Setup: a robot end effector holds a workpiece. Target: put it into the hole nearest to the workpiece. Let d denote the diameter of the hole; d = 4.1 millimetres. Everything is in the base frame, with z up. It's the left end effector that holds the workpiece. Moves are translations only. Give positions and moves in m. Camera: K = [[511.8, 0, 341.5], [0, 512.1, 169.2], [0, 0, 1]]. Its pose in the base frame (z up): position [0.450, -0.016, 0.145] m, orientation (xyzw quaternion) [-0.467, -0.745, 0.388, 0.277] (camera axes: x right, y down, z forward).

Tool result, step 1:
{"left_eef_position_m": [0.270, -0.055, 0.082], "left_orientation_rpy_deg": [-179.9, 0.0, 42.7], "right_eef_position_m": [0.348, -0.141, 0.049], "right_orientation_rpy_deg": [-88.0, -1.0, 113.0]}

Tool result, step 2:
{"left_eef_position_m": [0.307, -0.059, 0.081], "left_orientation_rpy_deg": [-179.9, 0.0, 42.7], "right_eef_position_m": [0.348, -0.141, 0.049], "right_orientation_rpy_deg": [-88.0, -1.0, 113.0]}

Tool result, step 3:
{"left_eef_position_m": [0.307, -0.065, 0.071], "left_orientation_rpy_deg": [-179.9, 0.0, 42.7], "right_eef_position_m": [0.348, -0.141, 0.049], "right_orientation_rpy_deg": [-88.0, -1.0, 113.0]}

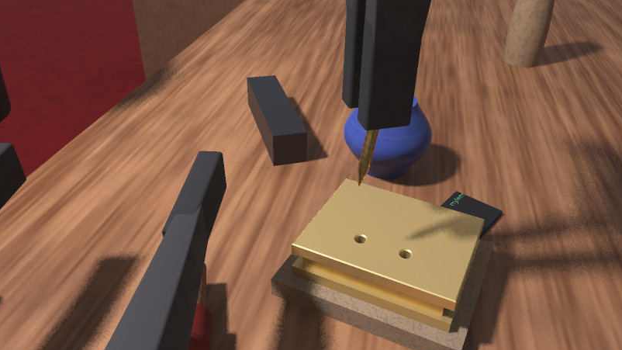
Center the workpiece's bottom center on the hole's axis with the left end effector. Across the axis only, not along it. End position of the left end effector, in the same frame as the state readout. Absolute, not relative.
[0.303, -0.064, 0.071]
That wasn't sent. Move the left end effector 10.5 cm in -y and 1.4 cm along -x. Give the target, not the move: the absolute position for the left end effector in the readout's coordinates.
[0.293, -0.170, 0.071]
